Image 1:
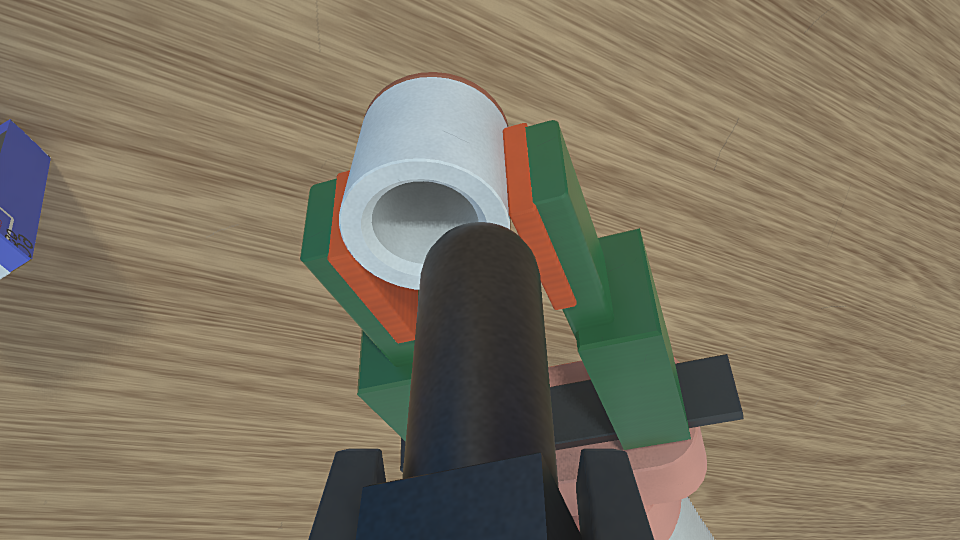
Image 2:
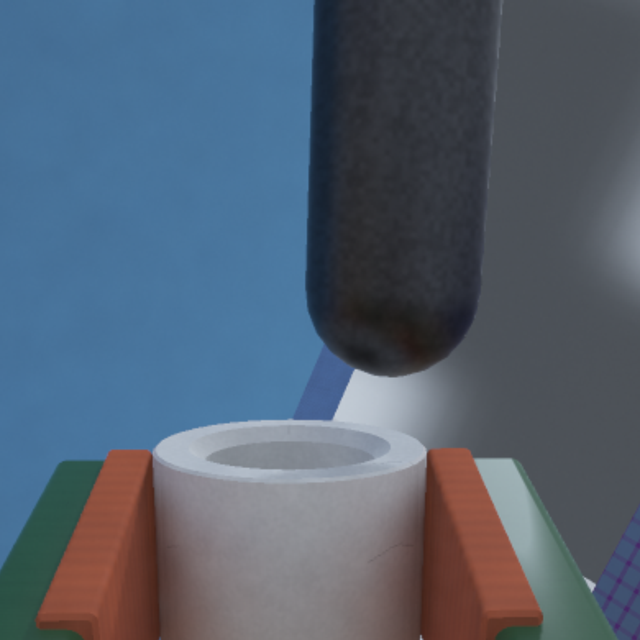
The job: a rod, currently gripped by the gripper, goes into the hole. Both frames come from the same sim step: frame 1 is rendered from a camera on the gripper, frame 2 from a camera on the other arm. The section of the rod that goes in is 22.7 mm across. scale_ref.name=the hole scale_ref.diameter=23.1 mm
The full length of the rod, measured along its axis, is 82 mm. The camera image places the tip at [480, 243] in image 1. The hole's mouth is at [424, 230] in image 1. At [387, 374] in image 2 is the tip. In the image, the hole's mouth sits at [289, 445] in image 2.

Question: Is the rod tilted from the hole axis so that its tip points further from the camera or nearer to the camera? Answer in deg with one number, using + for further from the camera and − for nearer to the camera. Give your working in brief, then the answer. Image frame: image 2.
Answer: If it were straight, the rod would be seen about 82° from end-on
It's seen about 83° from end-on
Its rear end leans 83 - 82 = 1° further from the camera, so its tip points nearer to the camera
So: -1

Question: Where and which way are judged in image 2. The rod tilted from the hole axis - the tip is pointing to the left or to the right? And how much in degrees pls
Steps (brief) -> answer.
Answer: Tip at [387, 374]
30 mm back along its center line: [400, 136]
If it were straight, that would be at [393, 135]
The difference has a component of 7.5 px to the right
At about 8.02 px/mm, that's 7.5 / 8.02 = 0.9 mm
Its rear end leans asin(0.9 / 30) = 2° that way, so its tip points to the left
So: Left, 2°

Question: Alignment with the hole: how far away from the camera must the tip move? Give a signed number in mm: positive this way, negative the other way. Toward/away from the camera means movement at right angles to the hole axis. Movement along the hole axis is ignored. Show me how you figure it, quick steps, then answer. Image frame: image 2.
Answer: Image 2: tip at [387, 374], hole at [289, 445]
Image 1: tip at [480, 243], hole at [424, 230]
Let g be the gap along the axis, d the offset away from image 2's camera, and s the offset to the right in image 2
s ≈ 13.0 mm
In image 2 it looks 9.3 mm out along the axis: 0.98 g + 0.22 d - 0.01 s = 9.3
In image 1 it looks 1.2 mm out along the axis: 0.65 g - 0.7 d - 0.31 s = 1.2
Solving: g = 9.4 mm, d = 1.2 mm
So: -1.2
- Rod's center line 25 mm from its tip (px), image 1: [480, 335]
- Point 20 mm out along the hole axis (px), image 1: [416, 297]
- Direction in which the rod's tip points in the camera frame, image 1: [0.00, -0.66, 0.75]
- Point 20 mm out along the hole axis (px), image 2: [289, 294]
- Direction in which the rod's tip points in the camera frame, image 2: [-0.03, 0.97, 0.24]
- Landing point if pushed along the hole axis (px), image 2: [386, 443]
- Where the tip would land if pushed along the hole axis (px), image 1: [481, 214]
